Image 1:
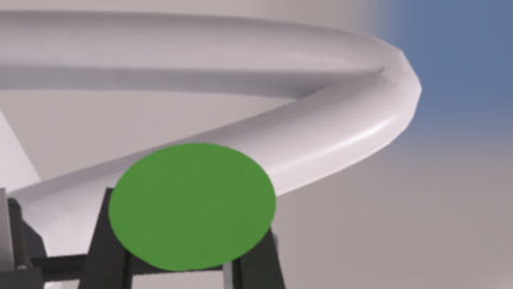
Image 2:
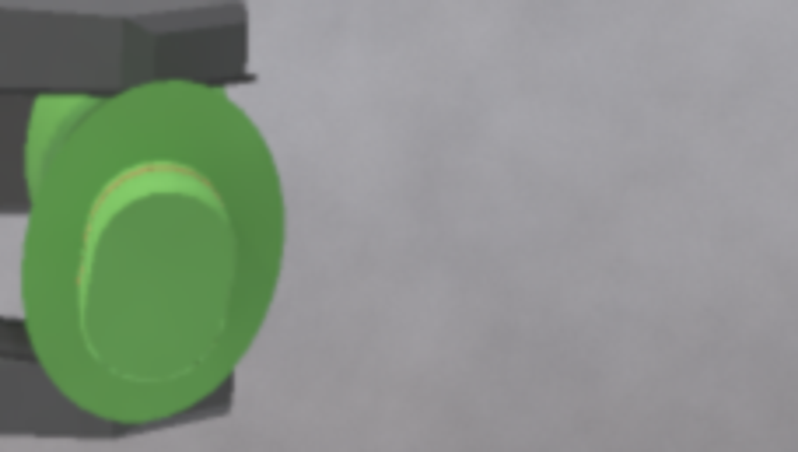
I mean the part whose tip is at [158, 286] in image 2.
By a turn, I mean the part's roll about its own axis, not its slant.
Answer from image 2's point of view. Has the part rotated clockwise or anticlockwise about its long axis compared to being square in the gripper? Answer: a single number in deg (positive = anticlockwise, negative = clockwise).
-8
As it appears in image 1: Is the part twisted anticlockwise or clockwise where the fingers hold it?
anticlockwise
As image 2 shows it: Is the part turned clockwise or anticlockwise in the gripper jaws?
clockwise
